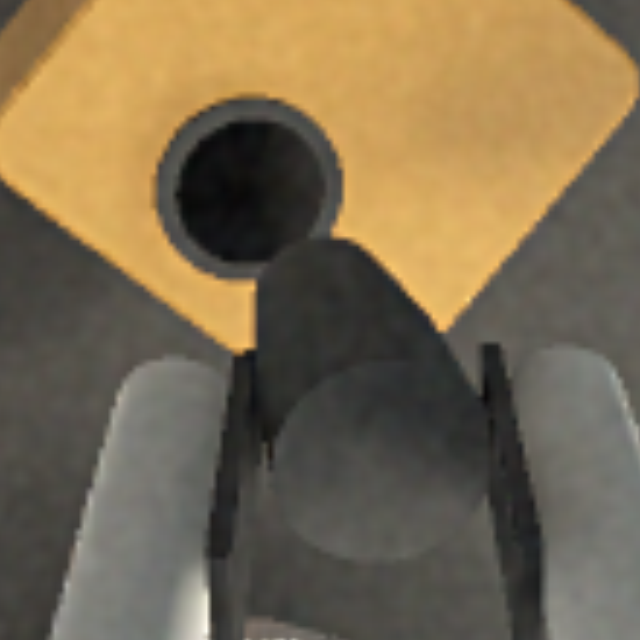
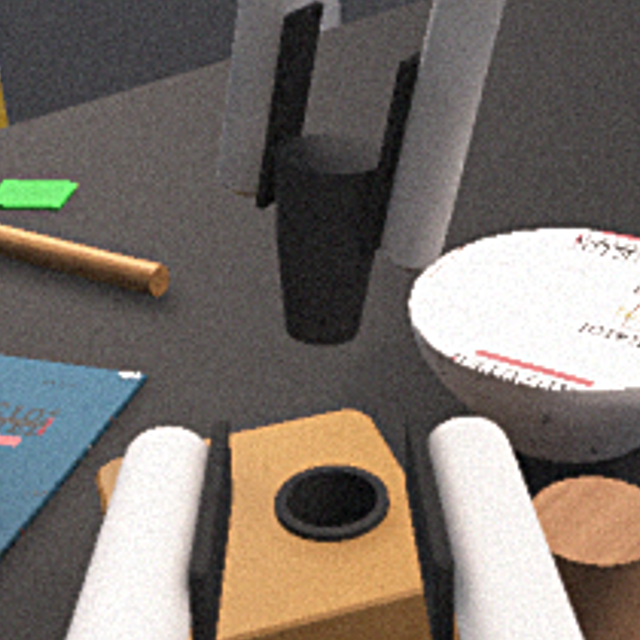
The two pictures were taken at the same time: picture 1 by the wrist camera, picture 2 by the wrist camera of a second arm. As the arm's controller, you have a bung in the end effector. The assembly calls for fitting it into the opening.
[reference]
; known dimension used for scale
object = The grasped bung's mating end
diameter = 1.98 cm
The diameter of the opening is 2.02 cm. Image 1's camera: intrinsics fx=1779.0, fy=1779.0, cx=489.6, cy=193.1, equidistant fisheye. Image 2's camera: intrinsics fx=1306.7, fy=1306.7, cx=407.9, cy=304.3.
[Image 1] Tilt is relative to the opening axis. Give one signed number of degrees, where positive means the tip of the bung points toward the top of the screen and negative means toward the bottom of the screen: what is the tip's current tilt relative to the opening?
4
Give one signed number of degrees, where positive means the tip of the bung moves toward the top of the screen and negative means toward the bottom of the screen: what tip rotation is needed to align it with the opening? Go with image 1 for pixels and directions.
-4
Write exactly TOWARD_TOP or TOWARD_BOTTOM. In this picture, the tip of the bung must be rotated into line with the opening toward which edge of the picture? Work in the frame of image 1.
TOWARD_BOTTOM
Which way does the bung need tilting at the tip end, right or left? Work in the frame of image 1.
Left
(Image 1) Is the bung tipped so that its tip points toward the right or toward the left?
Its tip points toward the right.
